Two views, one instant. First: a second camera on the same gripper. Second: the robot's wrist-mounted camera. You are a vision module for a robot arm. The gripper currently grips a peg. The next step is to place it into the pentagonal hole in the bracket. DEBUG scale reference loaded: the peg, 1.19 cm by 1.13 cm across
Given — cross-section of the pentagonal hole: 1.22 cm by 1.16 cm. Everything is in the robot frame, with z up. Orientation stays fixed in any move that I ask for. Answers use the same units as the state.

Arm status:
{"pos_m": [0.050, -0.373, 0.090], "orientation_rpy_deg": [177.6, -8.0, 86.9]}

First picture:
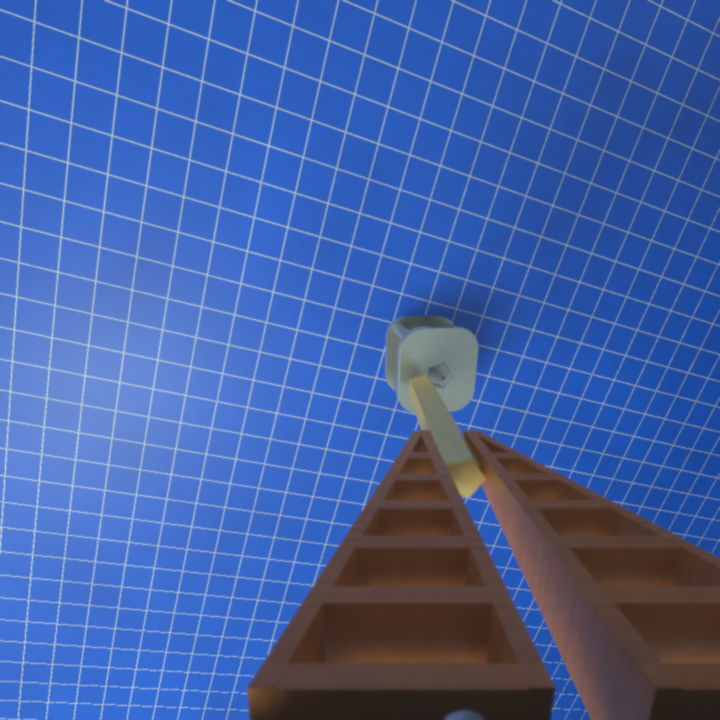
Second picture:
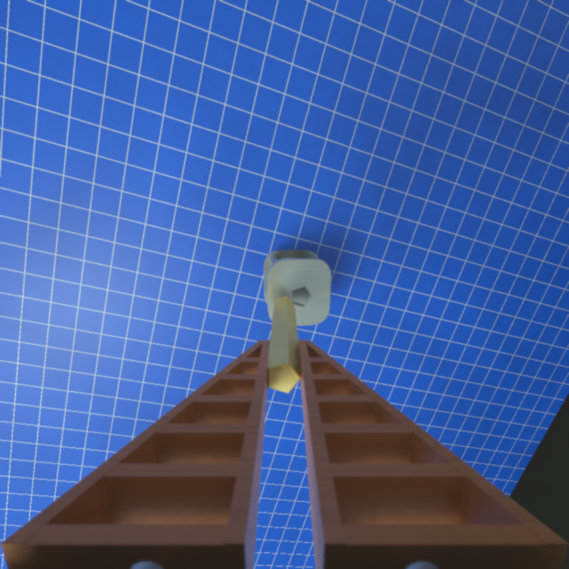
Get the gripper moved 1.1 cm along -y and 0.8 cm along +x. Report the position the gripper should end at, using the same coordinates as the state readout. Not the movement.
[0.058, -0.384, 0.090]
